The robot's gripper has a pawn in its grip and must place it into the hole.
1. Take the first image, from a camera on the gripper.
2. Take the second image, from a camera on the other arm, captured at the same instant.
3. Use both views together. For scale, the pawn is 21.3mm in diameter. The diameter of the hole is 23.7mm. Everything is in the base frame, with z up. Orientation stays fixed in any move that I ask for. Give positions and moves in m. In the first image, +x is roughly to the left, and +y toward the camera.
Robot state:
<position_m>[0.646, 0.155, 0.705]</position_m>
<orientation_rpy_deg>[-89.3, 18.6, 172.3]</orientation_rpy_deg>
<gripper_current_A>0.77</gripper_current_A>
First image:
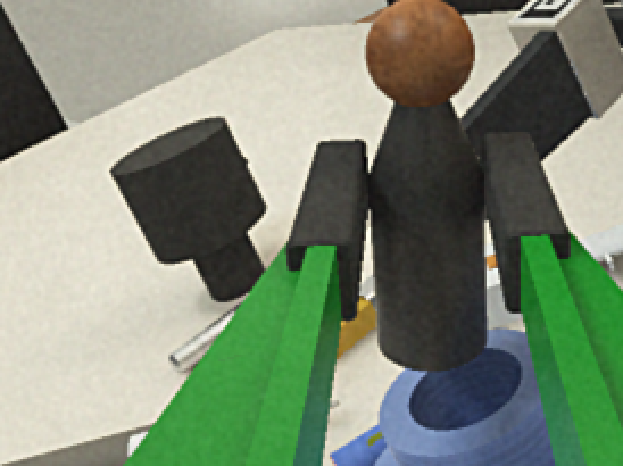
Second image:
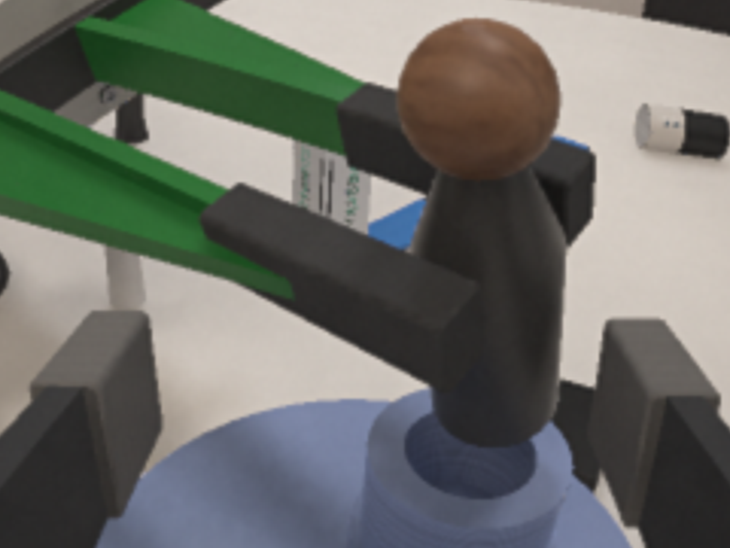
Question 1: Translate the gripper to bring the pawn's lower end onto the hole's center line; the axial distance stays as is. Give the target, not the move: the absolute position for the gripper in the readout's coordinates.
[0.644, 0.156, 0.705]
